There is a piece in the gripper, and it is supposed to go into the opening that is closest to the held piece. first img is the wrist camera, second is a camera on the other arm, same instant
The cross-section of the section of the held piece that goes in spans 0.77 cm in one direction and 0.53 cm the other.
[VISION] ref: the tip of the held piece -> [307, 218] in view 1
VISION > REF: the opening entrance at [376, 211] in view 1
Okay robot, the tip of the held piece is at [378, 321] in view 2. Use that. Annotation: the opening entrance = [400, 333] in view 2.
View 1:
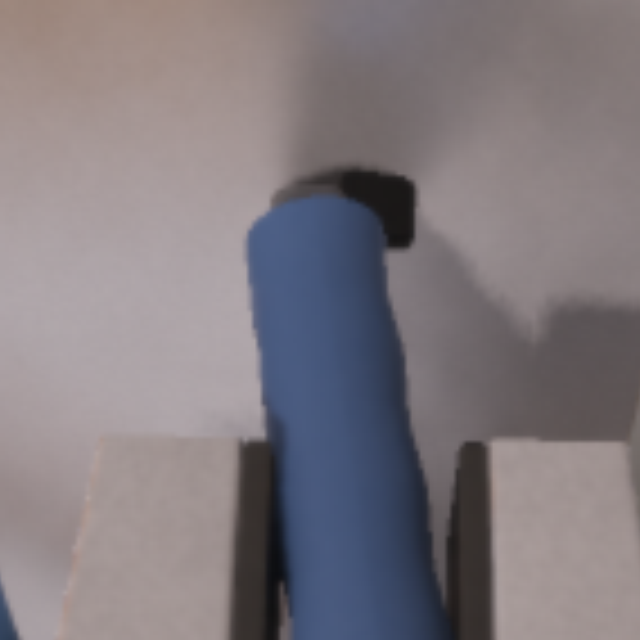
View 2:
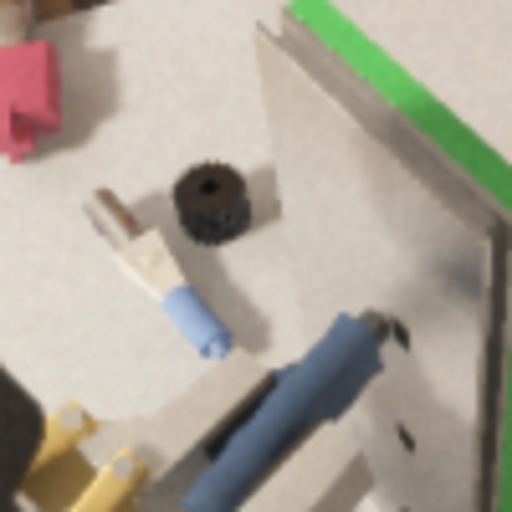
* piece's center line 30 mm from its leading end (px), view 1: [359, 583]
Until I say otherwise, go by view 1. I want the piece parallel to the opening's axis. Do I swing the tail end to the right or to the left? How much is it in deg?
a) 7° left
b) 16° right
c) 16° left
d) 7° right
c
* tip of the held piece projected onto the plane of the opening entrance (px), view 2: [385, 317]
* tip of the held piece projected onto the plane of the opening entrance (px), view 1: [311, 202]
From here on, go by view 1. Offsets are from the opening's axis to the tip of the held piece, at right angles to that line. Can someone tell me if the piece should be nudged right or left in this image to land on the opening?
It should be nudged right.
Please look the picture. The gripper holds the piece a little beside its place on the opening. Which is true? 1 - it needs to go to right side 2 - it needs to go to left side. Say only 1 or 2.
1
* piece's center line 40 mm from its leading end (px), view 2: [247, 477]
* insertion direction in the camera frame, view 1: [0.10, -0.80, 0.60]
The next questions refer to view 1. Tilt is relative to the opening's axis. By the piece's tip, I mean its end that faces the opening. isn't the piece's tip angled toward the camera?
yes
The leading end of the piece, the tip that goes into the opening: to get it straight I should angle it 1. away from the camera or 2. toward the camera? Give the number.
1
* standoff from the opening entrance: 2 mm
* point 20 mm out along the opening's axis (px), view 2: [316, 389]
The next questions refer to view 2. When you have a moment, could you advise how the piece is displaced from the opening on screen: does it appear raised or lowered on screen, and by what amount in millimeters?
Raised, 4 mm
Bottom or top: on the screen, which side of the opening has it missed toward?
top
